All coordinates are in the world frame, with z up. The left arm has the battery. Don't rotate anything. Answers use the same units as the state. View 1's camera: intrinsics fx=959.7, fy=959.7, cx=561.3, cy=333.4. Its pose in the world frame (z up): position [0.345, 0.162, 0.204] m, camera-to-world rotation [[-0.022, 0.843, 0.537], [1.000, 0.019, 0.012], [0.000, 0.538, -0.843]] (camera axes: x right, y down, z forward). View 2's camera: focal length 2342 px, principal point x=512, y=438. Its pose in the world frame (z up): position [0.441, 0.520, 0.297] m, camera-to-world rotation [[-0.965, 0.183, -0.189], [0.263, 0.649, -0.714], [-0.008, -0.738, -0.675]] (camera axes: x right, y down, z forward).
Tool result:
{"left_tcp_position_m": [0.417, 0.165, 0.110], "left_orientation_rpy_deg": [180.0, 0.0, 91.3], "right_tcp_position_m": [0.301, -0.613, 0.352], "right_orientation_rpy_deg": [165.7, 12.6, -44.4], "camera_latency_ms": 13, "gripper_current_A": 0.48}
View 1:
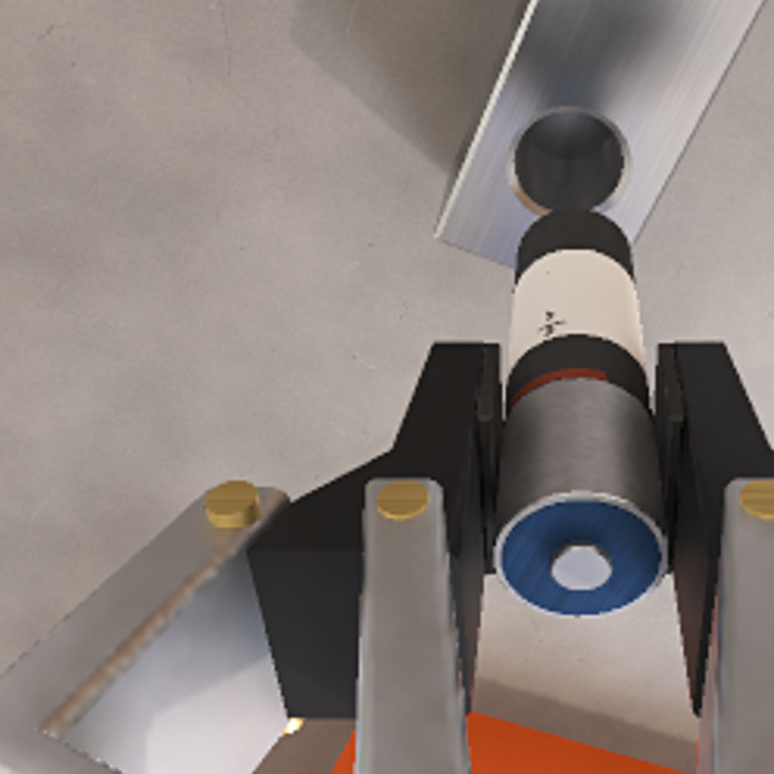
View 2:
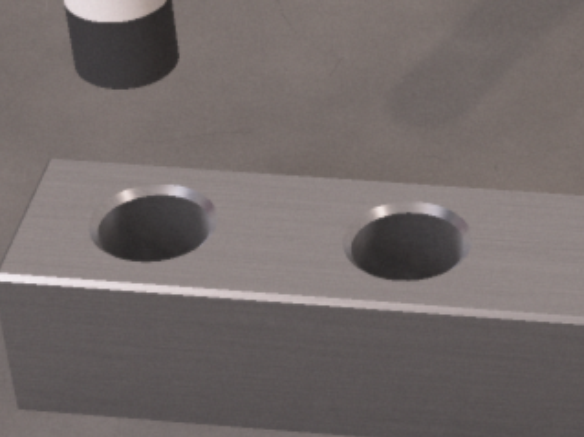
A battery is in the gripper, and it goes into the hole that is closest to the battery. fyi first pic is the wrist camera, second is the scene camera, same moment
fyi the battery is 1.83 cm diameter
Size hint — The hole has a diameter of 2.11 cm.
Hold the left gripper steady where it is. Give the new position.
[0.417, 0.165, 0.110]
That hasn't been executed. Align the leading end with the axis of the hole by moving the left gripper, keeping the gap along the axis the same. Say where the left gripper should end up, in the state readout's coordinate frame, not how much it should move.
[0.416, 0.164, 0.110]
